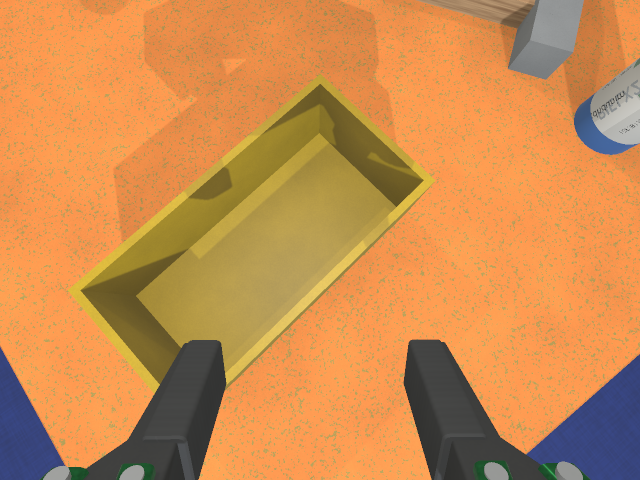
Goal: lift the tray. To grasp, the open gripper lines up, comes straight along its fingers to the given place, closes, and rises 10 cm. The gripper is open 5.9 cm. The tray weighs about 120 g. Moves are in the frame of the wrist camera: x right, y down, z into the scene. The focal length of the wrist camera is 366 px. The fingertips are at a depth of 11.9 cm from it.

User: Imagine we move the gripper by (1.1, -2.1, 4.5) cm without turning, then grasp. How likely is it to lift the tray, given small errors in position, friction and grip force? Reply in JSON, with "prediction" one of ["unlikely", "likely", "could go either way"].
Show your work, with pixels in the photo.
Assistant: Open fingertips: (274, 282) and (405, 282)
Their height above the table: 5.7 cm
Way in: clear.
The fingers overlap it by 0.3 cm from their tips.
They meet a corner or a slope.
That's too steep for friction to hold.
Answer: {"prediction": "unlikely"}

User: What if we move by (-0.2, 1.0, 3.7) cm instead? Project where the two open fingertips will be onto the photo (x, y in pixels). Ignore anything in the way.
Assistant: (243, 358) and (381, 357)

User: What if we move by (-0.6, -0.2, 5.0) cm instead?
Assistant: (239, 321) and (366, 321)

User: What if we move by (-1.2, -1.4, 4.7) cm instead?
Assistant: (225, 298) and (355, 297)

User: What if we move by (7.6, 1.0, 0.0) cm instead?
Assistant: (457, 392) and (636, 391)

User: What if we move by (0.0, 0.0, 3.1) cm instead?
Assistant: (243, 337) and (388, 336)

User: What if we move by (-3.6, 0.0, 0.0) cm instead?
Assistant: (112, 363) and (294, 362)

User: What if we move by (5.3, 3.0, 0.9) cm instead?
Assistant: (383, 440) and (551, 438)
